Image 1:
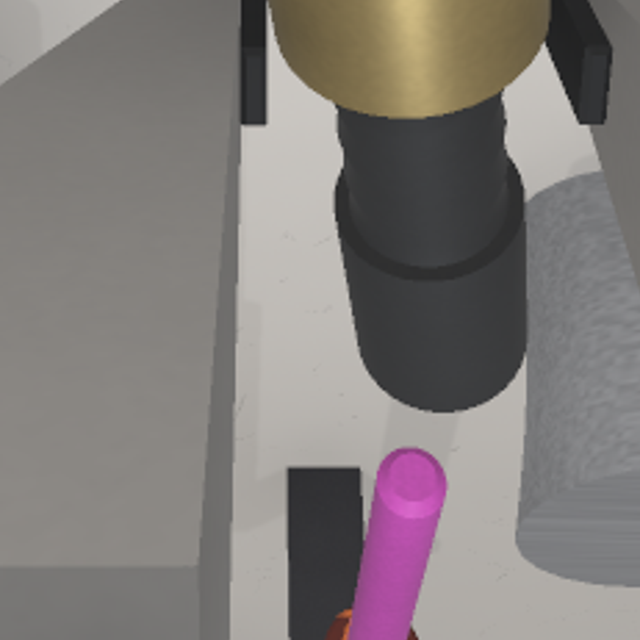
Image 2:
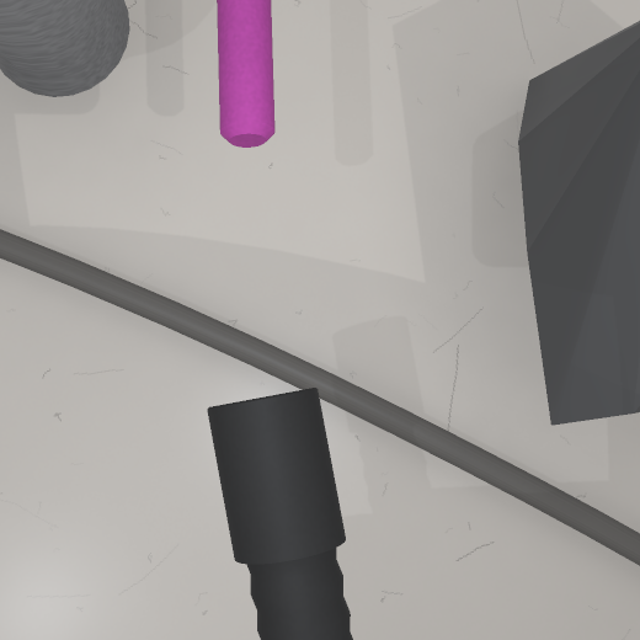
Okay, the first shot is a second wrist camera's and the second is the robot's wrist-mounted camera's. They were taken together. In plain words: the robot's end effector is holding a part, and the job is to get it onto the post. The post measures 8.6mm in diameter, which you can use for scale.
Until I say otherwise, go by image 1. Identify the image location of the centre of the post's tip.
(412, 477)
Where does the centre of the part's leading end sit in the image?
(441, 332)
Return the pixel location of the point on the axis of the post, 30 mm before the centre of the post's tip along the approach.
(439, 358)
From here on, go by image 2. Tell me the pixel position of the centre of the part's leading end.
(262, 397)
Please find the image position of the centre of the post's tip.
(247, 140)
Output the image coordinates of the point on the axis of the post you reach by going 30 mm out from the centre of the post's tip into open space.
(252, 331)
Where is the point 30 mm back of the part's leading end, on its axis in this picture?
(299, 596)
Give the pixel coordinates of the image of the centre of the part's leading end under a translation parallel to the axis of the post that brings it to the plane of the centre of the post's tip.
(254, 134)
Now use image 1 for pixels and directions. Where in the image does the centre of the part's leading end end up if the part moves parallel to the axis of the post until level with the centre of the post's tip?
(405, 498)
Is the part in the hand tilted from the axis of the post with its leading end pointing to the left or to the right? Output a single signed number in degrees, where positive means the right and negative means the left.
9
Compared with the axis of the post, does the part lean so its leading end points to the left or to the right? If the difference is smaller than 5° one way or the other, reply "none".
right
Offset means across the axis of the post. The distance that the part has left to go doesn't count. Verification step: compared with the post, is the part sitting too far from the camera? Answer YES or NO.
NO
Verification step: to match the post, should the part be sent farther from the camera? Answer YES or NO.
YES
